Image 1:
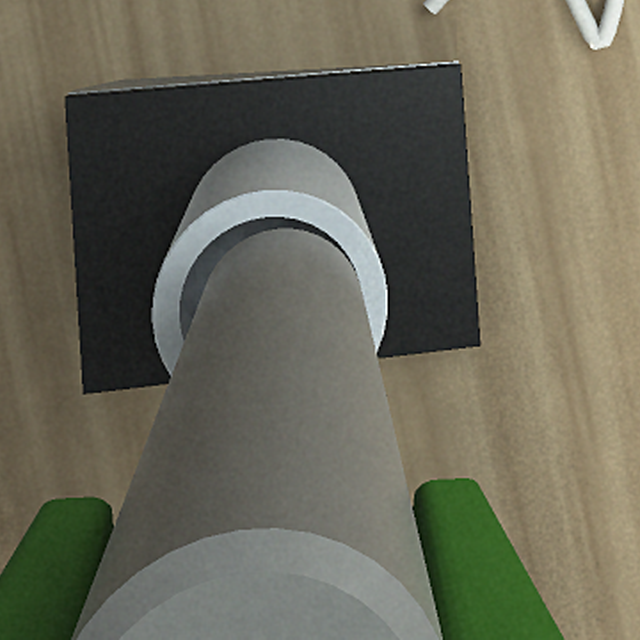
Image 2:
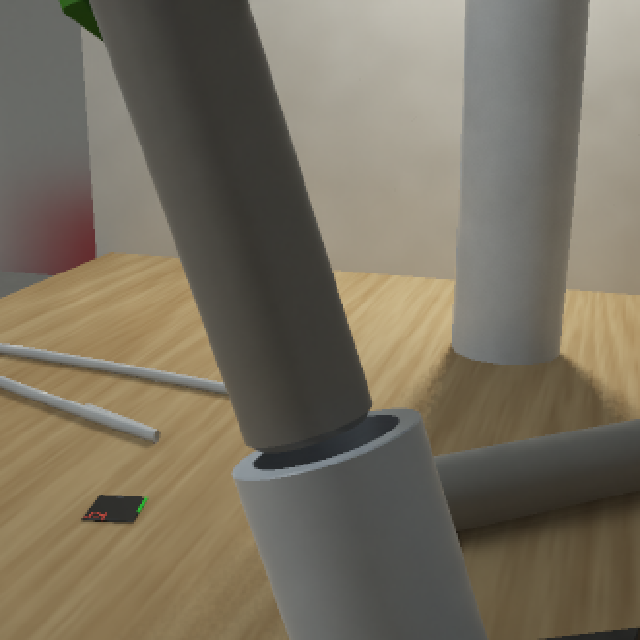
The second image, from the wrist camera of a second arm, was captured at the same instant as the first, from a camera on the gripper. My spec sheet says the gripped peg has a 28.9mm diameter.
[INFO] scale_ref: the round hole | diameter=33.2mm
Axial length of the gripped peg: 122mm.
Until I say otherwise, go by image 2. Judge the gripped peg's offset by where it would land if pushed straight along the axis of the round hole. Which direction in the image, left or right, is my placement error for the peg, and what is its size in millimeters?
Left, 2.2 mm

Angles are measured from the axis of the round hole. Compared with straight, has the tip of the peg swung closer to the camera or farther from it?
farther
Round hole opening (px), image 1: (271, 307)
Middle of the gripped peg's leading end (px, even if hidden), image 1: (282, 307)
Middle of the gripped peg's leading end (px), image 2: (311, 430)
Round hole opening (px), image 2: (326, 441)
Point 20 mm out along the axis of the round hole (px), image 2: (297, 353)
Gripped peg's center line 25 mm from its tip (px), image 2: (275, 319)
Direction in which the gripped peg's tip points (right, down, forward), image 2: [0.28, 0.91, 0.31]
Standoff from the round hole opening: 3.2 mm
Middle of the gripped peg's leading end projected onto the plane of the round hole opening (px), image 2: (316, 444)
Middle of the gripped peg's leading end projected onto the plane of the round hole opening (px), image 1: (282, 302)

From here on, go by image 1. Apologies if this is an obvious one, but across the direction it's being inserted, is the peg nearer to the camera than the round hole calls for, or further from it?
nearer

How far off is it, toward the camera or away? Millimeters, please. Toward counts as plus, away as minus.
+0.9 mm

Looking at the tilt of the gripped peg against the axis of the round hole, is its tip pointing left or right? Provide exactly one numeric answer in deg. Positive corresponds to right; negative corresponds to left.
1

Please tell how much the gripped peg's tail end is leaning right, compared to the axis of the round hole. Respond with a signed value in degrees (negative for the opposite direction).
-1
